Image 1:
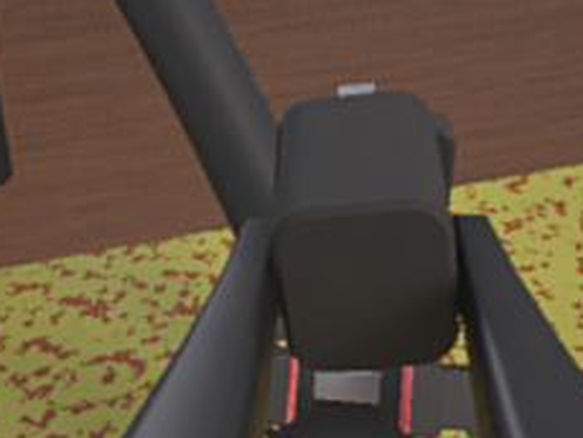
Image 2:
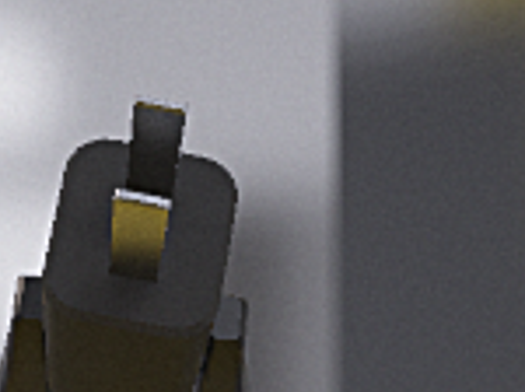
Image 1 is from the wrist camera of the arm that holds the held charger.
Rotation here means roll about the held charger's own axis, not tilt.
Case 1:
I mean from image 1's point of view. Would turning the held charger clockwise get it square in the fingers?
yes
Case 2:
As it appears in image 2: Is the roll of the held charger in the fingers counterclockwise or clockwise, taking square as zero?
clockwise
